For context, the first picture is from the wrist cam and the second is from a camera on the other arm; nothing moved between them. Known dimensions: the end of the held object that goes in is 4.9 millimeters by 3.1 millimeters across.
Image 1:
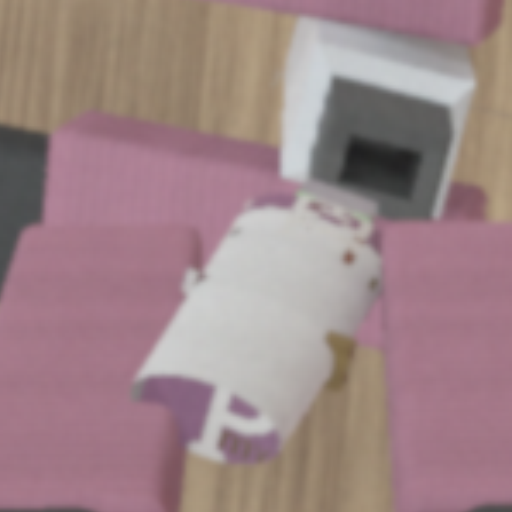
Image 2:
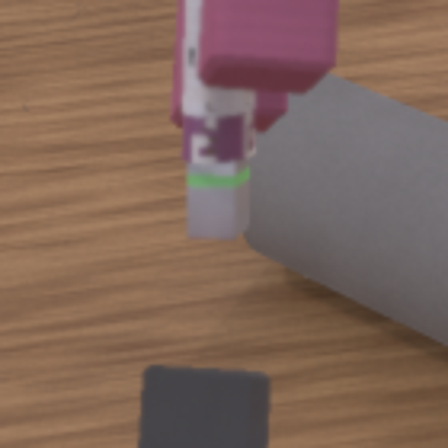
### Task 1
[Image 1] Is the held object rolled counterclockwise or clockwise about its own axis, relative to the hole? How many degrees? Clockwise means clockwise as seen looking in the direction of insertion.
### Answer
1° clockwise
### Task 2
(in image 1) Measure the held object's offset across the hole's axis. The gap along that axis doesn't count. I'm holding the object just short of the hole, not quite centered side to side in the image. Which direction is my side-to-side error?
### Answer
Leftward.
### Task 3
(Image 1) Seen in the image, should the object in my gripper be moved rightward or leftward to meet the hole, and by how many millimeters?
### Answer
Rightward, 3.0 mm
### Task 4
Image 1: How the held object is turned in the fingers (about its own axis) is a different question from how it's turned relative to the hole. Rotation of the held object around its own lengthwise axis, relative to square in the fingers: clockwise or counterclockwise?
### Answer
Clockwise
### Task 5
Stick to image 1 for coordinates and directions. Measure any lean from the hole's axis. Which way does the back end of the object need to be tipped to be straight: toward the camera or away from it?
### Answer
The back end needs to be tipped away from the camera.
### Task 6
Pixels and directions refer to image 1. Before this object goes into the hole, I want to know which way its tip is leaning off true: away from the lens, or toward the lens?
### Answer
Away from the lens
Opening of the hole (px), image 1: [381, 168]
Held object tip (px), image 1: [337, 212]
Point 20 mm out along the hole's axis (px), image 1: [390, 294]
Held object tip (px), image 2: [218, 233]
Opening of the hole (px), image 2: [209, 368]
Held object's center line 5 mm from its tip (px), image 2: [218, 153]
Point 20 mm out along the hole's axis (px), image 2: [226, 53]
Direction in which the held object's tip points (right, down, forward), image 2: [-0.01, 0.99, -0.11]
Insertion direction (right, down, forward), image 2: [-0.06, 0.95, -0.32]
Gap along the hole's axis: 8.2 mm
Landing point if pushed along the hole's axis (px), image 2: [210, 368]
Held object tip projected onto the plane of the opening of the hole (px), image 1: [336, 165]
